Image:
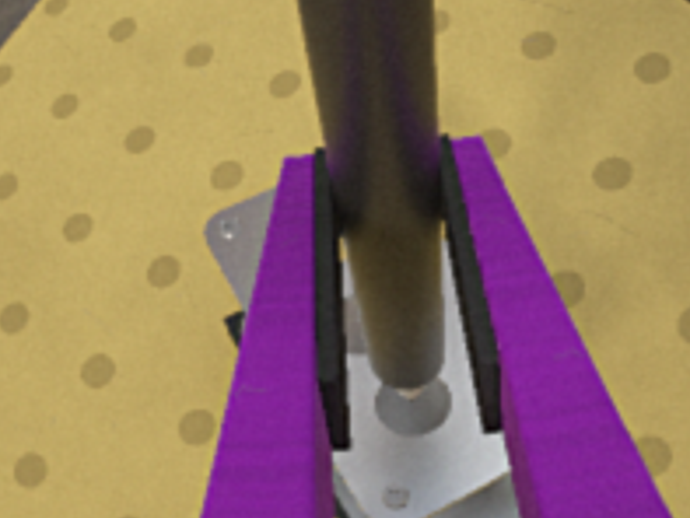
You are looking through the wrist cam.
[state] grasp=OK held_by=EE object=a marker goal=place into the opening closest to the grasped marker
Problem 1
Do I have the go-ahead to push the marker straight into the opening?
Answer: No. Swing the marker's back end 6 degrees to the far side, pivoting on its leading end. Then push it straight in.
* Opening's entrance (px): x=413, y=402
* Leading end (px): x=411, y=398
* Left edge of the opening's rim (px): x=374, y=406
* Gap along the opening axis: 2 mm
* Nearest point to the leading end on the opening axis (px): x=412, y=397
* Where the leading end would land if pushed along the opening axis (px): x=412, y=403
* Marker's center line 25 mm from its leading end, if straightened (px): x=403, y=336
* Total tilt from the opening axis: 6 degrees
